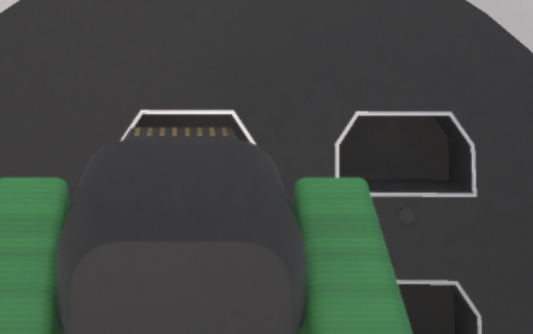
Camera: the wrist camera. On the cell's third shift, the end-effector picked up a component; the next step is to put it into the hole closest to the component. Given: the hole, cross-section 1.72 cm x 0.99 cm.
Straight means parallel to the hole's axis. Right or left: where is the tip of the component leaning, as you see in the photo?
left
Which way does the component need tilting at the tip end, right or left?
Right
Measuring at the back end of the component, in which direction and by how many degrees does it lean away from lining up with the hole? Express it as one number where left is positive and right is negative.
-3°
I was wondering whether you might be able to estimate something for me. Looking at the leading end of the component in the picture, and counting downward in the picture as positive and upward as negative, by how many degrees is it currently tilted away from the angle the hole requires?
-8°
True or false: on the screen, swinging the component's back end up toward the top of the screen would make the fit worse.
False
